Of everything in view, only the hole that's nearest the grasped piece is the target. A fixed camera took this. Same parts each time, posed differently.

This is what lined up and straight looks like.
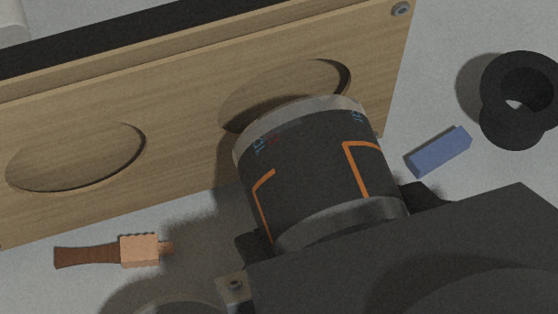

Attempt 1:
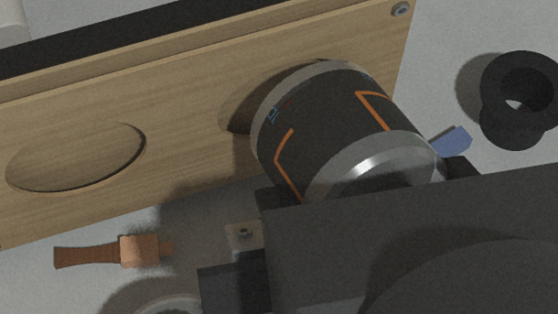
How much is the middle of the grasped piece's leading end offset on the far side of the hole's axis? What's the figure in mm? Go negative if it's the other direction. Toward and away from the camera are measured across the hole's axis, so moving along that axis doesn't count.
-3.1
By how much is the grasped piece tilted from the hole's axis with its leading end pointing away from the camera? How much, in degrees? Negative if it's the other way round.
17
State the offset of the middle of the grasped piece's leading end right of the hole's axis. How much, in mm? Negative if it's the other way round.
6.5

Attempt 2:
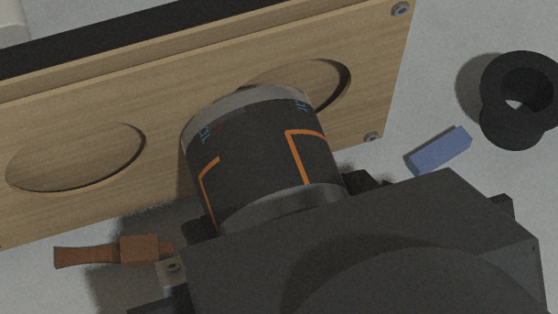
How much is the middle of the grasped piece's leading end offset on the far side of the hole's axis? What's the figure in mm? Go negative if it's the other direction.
1.8
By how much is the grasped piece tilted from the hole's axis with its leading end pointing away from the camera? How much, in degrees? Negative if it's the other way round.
0
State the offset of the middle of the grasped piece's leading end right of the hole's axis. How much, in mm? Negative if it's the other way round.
-15.2

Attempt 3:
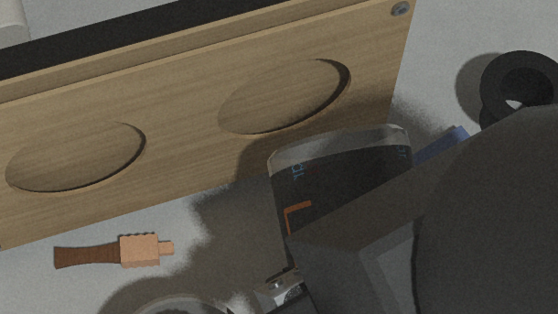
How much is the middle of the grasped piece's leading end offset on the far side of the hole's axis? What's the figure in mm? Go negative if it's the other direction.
-4.3
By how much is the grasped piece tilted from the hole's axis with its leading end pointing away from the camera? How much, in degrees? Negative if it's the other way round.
-14
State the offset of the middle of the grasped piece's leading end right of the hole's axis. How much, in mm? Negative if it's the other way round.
10.5

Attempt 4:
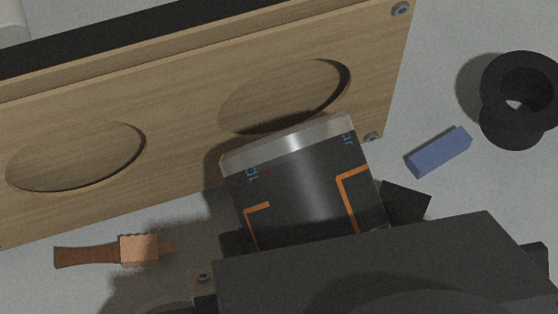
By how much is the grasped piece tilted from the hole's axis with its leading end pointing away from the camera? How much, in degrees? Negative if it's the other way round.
-24
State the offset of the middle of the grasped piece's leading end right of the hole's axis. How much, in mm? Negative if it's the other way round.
-5.1

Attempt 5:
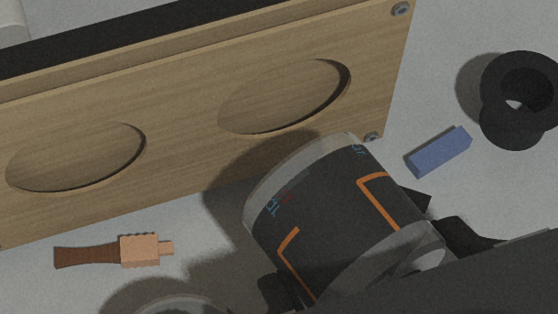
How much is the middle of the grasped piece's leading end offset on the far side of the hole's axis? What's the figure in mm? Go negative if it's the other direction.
-2.2
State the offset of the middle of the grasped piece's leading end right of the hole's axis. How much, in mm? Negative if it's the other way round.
-5.6

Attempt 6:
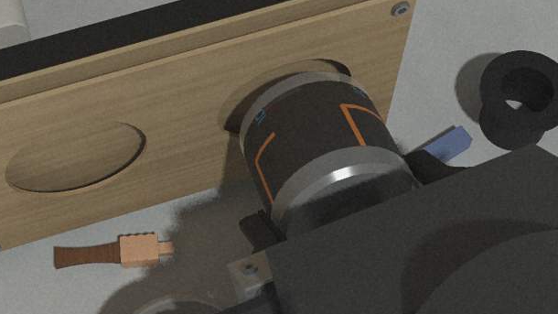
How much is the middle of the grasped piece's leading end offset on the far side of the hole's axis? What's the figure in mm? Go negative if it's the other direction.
3.6
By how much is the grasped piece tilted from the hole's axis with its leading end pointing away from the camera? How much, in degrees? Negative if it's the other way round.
19
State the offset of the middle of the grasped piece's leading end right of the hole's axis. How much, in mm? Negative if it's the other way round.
3.4
